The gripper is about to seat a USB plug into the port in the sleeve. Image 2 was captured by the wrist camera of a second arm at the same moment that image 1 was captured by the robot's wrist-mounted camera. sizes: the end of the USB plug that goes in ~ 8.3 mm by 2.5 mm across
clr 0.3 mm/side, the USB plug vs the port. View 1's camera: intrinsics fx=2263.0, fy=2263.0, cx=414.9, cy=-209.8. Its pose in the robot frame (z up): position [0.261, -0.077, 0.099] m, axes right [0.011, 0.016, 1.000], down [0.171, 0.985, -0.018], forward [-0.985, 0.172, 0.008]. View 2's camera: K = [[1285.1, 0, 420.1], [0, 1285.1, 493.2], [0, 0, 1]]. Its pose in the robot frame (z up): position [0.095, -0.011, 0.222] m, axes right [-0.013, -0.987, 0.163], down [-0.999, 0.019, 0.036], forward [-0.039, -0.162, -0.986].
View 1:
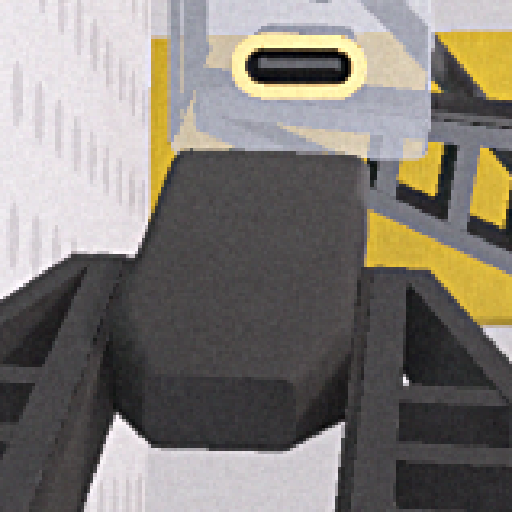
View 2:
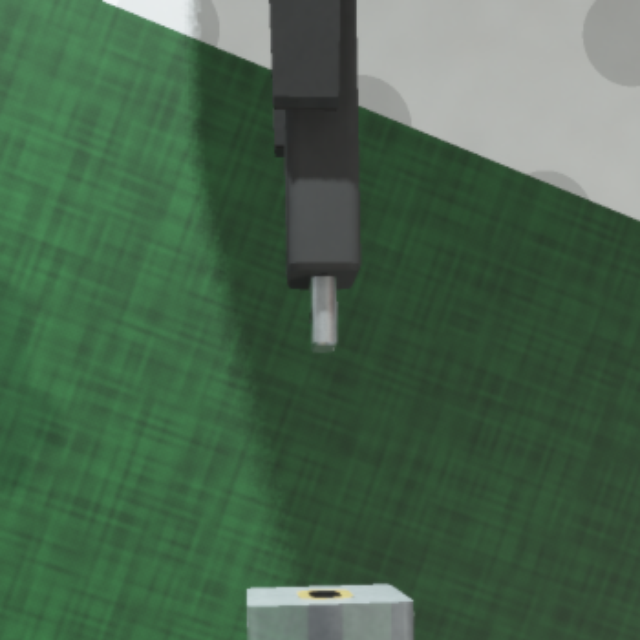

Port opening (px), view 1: [298, 66]
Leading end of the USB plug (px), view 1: [278, 163]
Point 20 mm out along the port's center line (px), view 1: [280, 145]
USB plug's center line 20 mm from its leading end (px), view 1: [253, 269]
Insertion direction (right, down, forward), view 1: [0.02, -0.17, 0.98]
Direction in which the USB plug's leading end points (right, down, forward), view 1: [0.02, -0.17, 0.98]
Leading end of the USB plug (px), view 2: [323, 348]
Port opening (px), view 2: [324, 594]
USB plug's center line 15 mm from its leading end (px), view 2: [321, 201]
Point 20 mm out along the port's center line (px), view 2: [321, 399]
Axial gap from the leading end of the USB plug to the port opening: 25.1 mm
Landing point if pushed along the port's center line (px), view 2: [328, 594]
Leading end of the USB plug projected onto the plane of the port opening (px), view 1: [302, 62]

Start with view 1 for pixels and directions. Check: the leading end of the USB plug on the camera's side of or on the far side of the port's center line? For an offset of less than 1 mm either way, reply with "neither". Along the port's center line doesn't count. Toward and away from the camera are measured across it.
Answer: neither

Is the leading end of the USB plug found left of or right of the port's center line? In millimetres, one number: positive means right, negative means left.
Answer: 0.2

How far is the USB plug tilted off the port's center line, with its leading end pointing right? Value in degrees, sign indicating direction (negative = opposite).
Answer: 0

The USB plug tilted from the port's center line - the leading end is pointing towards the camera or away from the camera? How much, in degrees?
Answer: 0°

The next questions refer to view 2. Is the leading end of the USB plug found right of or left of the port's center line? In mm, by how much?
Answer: 0.4 mm right
